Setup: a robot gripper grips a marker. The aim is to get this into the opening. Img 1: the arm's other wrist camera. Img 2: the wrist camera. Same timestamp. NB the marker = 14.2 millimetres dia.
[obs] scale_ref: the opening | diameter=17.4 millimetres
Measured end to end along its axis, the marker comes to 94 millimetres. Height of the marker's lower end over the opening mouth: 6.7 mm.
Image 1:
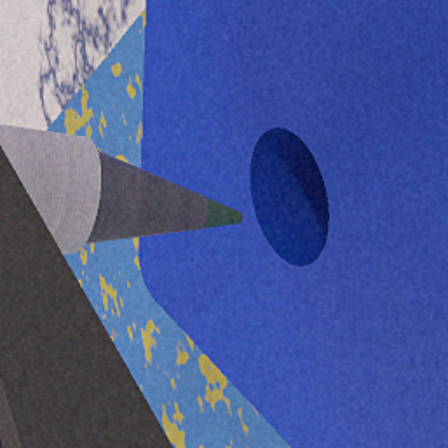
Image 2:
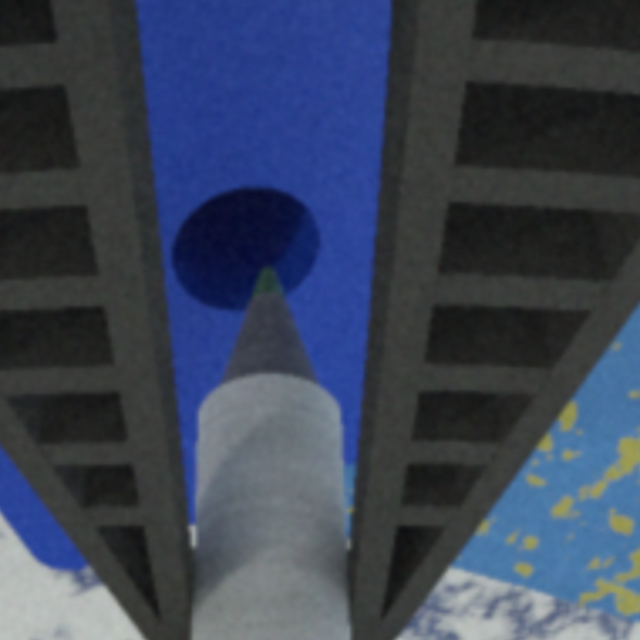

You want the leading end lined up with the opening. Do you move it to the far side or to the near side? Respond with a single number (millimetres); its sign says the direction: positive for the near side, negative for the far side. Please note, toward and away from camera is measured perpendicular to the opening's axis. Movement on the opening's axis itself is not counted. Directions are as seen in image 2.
-0.9
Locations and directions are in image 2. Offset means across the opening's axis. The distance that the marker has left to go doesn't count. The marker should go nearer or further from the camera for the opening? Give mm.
Further, 0.9 mm.
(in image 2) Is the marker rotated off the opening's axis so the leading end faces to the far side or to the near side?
near side
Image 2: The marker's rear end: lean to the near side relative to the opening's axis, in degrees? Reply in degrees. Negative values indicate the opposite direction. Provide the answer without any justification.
-7
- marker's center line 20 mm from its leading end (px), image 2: (269, 411)
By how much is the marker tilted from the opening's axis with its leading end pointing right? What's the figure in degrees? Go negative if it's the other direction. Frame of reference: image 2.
+15
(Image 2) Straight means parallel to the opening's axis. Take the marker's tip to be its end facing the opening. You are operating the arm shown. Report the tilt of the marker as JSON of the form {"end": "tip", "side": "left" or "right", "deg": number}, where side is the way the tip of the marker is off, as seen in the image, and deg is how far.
{"end": "tip", "side": "right", "deg": 15}
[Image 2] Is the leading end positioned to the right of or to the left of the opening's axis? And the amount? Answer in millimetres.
1.3 mm right
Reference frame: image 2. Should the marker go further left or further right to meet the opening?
left
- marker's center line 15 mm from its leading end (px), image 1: (124, 201)
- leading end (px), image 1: (239, 217)
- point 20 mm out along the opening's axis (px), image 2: (288, 353)
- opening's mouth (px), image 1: (287, 196)
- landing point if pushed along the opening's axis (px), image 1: (290, 209)
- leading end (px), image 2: (268, 272)
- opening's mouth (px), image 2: (246, 250)
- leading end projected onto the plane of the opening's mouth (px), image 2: (254, 240)
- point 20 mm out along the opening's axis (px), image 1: (135, 222)
